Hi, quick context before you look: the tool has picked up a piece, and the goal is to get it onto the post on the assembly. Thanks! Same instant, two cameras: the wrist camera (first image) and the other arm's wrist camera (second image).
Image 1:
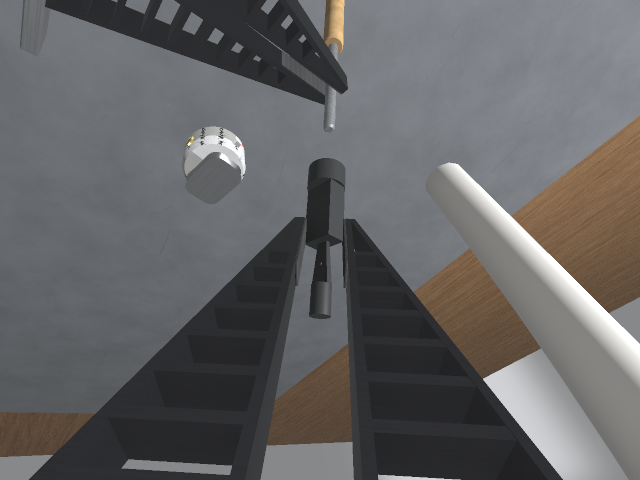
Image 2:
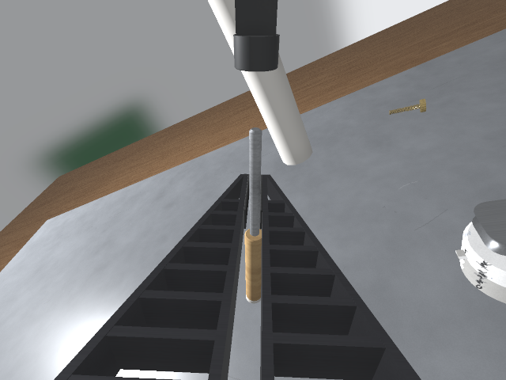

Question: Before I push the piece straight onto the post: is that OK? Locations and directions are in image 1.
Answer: Yes. It's lined up and straight, so slide it straight on.
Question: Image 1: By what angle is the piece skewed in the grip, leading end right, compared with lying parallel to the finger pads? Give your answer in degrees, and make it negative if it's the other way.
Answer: 0
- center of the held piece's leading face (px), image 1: [327, 169]
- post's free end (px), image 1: [329, 129]
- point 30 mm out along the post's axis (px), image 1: [326, 180]
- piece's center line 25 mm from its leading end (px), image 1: [324, 218]
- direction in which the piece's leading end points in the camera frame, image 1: [0.05, -0.89, 0.45]
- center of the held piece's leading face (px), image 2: [256, 67]
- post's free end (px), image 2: [255, 129]
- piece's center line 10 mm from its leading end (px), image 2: [256, 36]
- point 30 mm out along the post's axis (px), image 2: [256, 50]
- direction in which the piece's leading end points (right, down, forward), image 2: [0.00, 0.81, 0.58]
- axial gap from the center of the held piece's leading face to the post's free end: 24 mm
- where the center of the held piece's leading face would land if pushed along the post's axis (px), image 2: [255, 129]
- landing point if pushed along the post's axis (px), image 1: [329, 129]
